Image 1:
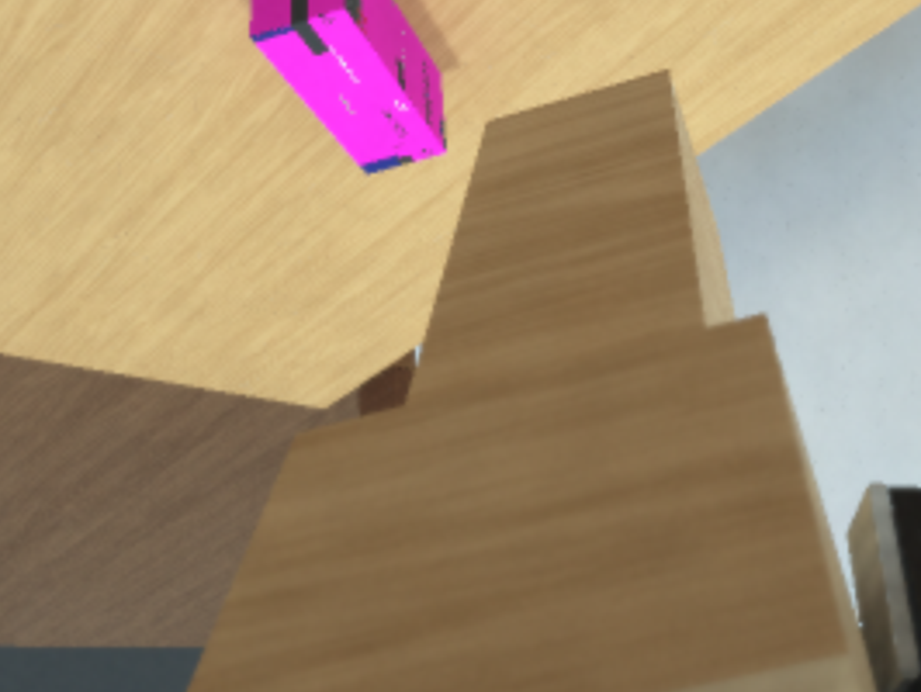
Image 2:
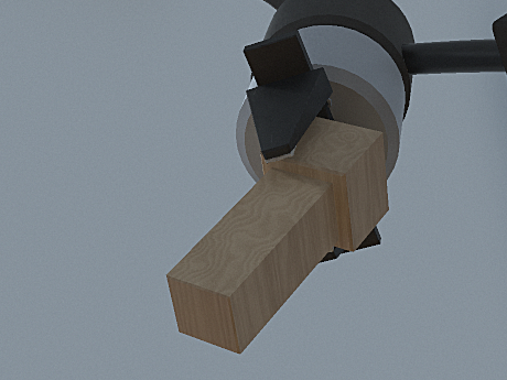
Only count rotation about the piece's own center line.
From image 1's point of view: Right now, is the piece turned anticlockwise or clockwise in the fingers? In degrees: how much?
anticlockwise, 17°
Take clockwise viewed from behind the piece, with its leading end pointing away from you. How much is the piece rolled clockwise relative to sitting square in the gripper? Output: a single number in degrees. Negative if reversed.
-17
